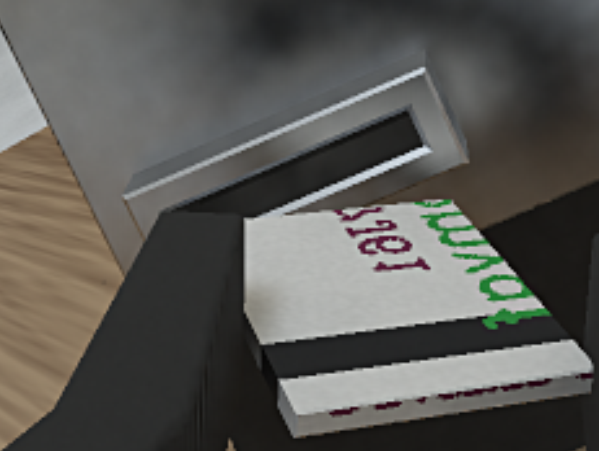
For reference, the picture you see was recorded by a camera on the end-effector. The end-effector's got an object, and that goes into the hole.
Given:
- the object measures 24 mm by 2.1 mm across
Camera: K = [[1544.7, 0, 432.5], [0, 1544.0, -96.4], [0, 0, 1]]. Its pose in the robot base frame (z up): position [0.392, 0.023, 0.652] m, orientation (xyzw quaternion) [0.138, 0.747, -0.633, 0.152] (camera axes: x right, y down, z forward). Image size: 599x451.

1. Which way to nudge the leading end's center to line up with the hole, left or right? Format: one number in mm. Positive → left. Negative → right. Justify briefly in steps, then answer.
Leading end at (327, 220), hole at (294, 181)
Gap along the axis ≈ 8.4 mm
Pushed straight in, it lands at (332, 189)
Its miss has a component of 38.3 px right
Scale that way ≈ 10.2 px/mm
Offset = 38.3 / 10.2 = 3.8 mm
=> 3.8
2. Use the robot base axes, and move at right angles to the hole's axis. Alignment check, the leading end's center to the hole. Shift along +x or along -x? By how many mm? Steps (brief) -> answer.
Move right ≈ -3.8 mm, along [-0.83, 0.00, -0.56]
Move farther from the camera ≈ -0.2 mm, along [0.56, 0.00, -0.83]
x: -3.8 × -0.83 + -0.2 × 0.56 = 3.0 mm
=> +x, 3.0 mm
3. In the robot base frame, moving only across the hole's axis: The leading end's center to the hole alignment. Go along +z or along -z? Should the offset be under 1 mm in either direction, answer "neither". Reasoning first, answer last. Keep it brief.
Move right ≈ -3.8 mm, along [-0.83, 0.00, -0.56]
Move farther from the camera ≈ -0.2 mm, along [0.56, 0.00, -0.83]
z: -3.8 × -0.56 + -0.2 × -0.83 = 2.3 mm
=> +z
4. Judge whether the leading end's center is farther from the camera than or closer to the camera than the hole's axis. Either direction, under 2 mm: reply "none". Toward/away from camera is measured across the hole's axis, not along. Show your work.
Leading end at (327, 220), hole at (294, 181)
Gap along the axis ≈ 8.4 mm
Pushed straight in, it lands at (332, 189)
Its miss has a component of 1.6 px farther from the camera
Scale that way ≈ 9.75 px/mm
Offset = 1.6 / 9.75 = 0.2 mm
=> none
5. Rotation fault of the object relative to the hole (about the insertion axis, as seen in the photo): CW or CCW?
CW
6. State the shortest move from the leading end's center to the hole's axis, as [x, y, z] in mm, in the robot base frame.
[3.0, 0.0, 2.2]
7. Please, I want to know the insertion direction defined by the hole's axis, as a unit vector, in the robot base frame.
[0.00, -1.00, 0.00]
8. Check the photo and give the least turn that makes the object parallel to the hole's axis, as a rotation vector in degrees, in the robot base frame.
[12, 0, -16]
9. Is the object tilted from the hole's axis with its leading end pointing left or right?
left
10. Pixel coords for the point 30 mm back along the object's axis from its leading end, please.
(441, 388)
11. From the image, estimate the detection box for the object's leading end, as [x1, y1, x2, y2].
[199, 198, 448, 244]
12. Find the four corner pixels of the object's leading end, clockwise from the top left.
(200, 222), (448, 198), (447, 218), (199, 244)
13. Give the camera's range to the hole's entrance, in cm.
15.5 cm
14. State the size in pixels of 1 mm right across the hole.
10.2
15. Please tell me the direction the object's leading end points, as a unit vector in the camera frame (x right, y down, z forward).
[-0.35, -0.24, 0.91]
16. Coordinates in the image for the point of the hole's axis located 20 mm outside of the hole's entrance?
(277, 260)
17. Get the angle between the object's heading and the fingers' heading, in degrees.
21 deg
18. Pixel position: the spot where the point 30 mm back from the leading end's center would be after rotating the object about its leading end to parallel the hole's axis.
(306, 368)
